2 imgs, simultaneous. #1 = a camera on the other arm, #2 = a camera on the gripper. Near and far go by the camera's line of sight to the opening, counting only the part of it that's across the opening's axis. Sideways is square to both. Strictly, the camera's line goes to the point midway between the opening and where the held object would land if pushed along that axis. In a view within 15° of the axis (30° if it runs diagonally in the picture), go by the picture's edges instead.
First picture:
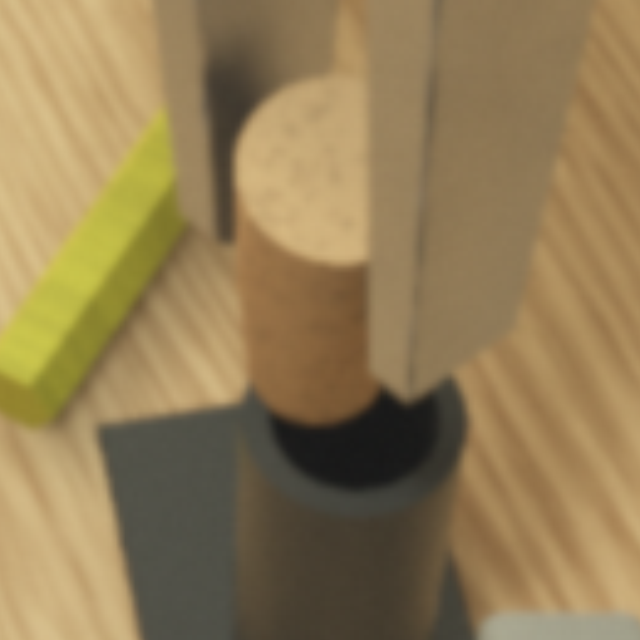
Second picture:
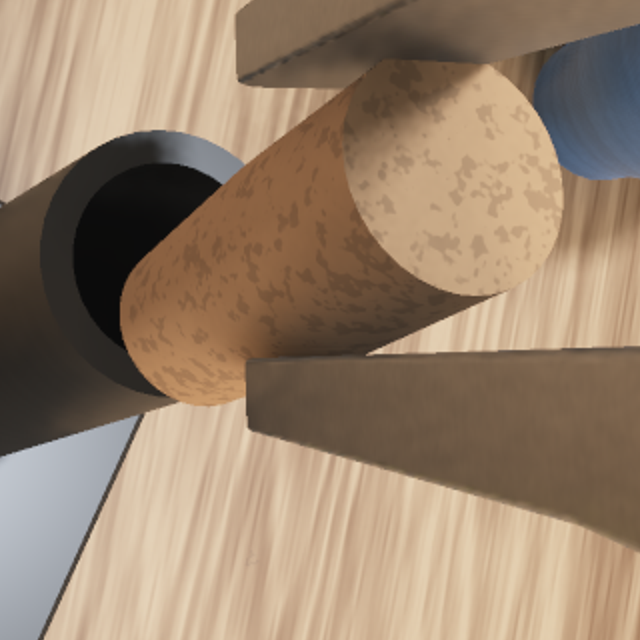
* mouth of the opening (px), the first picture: [354, 416]
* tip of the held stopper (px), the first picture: [315, 358]
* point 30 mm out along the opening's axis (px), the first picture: [374, 230]
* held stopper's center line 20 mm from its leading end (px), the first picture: [328, 264]
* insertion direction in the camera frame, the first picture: [0.01, 0.57, 0.82]
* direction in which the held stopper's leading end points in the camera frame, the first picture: [0.00, 0.43, 0.90]
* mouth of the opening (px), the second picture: [170, 263]
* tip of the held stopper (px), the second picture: [197, 324]
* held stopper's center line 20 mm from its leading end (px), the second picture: [322, 249]
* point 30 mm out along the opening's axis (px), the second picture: [328, 191]
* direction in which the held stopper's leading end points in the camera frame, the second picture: [-0.53, 0.25, 0.81]
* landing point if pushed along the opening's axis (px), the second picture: [178, 331]
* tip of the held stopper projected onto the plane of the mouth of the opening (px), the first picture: [314, 381]
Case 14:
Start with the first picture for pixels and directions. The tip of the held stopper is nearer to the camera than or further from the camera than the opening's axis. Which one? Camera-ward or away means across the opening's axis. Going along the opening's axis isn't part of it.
further
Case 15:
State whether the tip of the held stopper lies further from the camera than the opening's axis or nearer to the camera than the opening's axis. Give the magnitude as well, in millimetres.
4 mm further
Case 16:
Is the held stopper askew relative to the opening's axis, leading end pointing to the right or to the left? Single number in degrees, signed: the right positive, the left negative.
-2
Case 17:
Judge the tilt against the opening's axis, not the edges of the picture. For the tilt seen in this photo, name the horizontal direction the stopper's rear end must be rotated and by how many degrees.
Left, 2°
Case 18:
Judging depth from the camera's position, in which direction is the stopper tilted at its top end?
Toward the camera's position
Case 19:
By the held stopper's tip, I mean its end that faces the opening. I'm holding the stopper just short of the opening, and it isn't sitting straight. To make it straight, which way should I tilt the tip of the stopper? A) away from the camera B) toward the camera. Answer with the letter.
B
